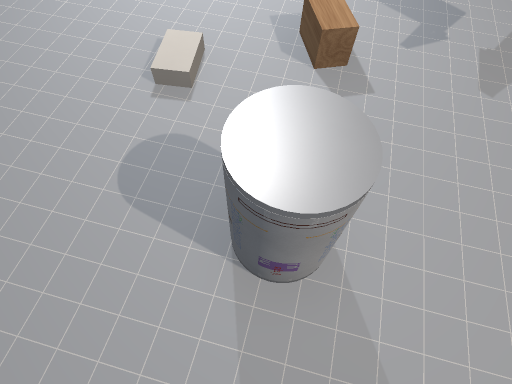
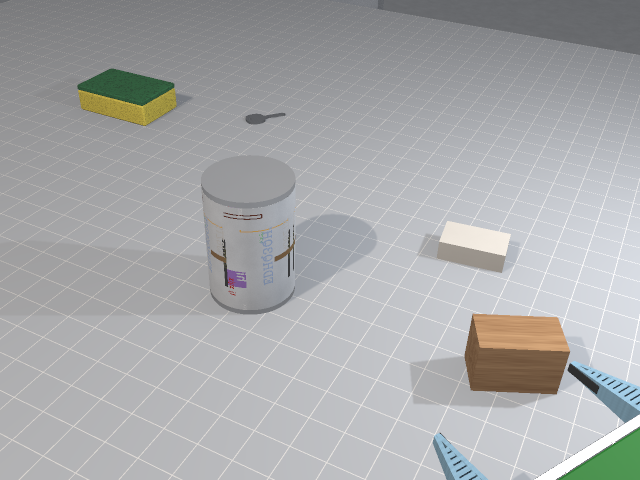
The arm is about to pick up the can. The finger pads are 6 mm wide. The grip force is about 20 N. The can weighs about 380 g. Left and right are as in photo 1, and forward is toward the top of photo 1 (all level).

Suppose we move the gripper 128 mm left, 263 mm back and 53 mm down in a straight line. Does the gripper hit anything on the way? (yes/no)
yes
